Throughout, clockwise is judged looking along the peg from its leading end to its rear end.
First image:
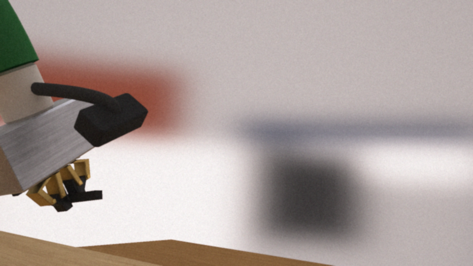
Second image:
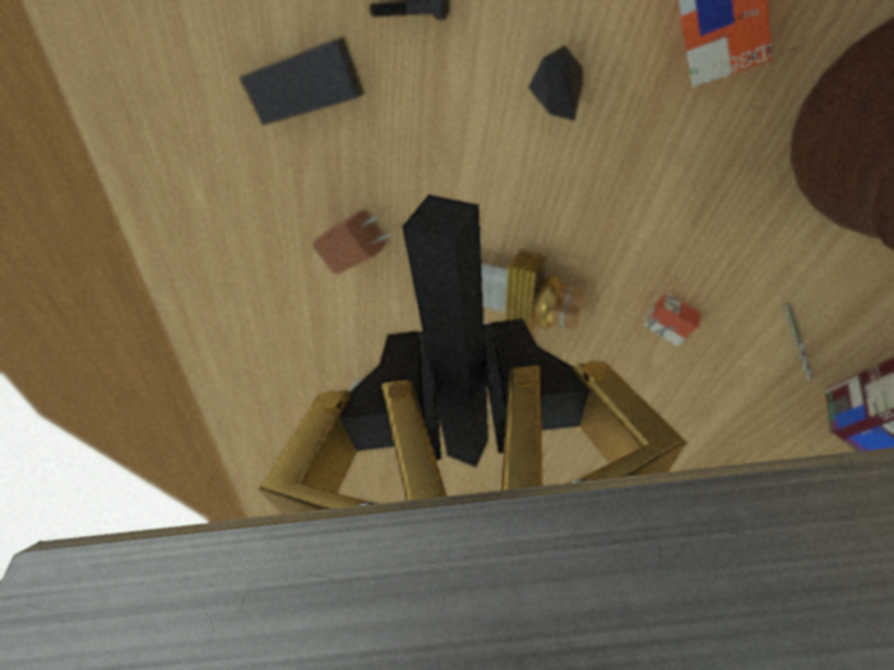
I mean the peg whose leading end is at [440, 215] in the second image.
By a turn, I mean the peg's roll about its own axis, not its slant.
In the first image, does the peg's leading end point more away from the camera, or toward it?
Toward
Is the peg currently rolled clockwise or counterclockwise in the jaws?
Clockwise
